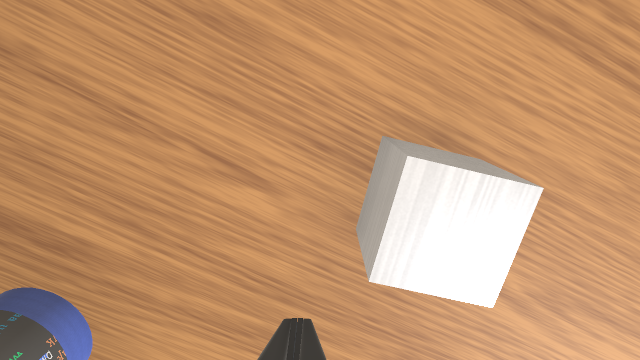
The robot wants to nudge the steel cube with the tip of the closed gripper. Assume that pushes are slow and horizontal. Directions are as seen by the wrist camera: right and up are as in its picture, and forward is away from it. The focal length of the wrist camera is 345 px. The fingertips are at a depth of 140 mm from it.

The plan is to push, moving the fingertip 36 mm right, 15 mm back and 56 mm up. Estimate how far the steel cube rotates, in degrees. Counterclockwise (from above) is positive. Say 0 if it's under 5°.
-42
